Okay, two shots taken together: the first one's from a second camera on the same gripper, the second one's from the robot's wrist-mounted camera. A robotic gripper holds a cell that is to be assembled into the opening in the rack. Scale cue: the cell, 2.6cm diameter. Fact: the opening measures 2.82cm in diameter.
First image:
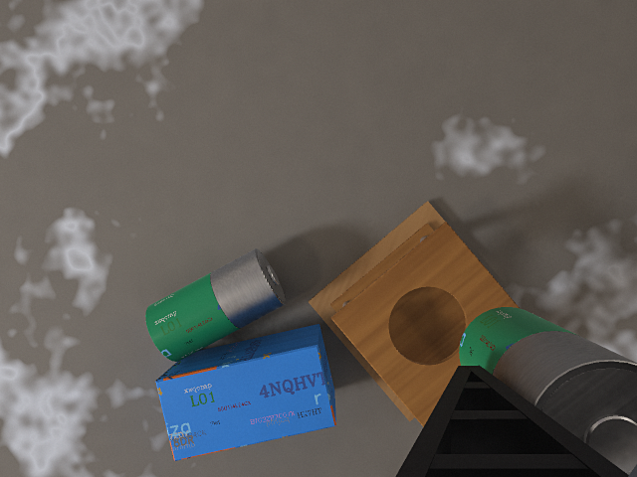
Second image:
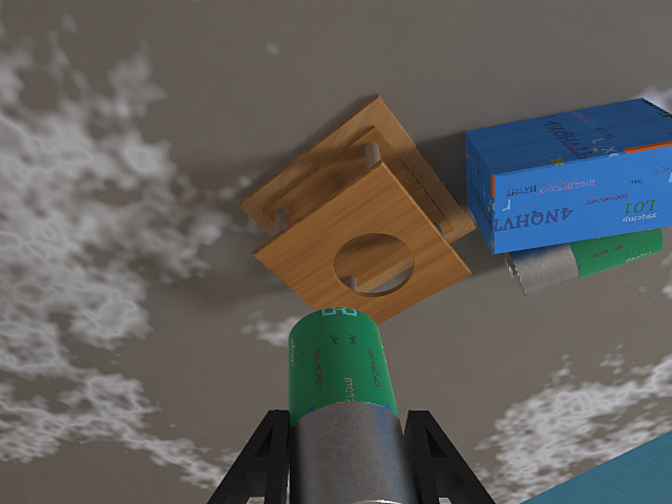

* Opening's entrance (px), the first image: [428, 326]
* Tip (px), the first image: [507, 353]
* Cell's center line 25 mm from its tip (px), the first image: [545, 385]
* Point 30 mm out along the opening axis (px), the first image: [453, 349]
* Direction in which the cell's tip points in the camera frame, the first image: [0.11, -0.01, 0.99]
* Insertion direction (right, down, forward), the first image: [0.02, -0.01, 1.00]
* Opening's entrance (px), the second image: [373, 266]
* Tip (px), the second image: [334, 339]
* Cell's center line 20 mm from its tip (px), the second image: [341, 400]
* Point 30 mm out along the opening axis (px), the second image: [381, 331]
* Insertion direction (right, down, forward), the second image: [0.00, -0.59, 0.80]
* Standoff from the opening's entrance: 34 mm
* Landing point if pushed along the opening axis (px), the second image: [333, 266]
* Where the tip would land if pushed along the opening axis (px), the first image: [466, 326]
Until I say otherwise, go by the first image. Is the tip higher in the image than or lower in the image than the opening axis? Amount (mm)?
0 mm
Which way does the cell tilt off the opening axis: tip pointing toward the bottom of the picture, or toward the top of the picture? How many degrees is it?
0°
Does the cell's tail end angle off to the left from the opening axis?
Yes
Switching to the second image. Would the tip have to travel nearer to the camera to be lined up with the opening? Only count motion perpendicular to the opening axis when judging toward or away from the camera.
No
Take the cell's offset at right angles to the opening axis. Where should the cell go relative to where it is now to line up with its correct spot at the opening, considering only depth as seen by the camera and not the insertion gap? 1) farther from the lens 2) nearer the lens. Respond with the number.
1
